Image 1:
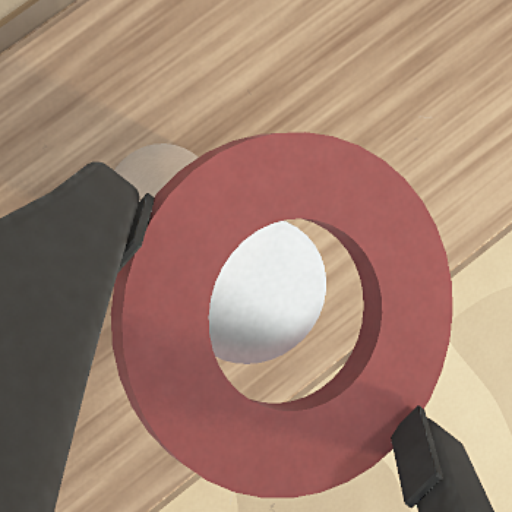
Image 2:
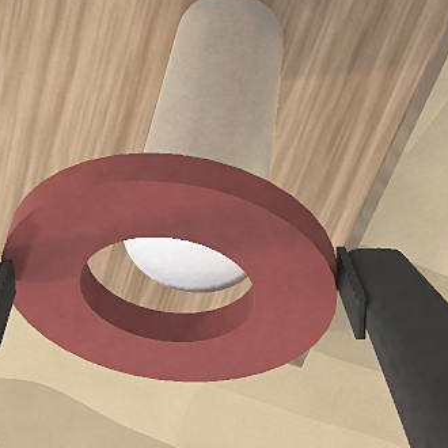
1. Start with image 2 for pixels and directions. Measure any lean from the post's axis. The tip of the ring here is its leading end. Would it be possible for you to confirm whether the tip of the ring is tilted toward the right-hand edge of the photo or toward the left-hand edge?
It is tilted toward the left-hand edge.
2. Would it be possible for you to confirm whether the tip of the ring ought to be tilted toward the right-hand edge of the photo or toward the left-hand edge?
It ought to be tilted toward the right-hand edge.
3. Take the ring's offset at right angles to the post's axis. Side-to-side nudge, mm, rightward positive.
2 mm
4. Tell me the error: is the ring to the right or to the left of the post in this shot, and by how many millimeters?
To the left, 2 millimeters
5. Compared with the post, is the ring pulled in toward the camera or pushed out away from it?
Pushed out
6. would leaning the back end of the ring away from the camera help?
no
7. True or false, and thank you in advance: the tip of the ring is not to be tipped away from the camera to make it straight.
False
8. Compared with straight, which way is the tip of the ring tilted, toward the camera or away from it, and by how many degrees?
Toward the camera, 11°
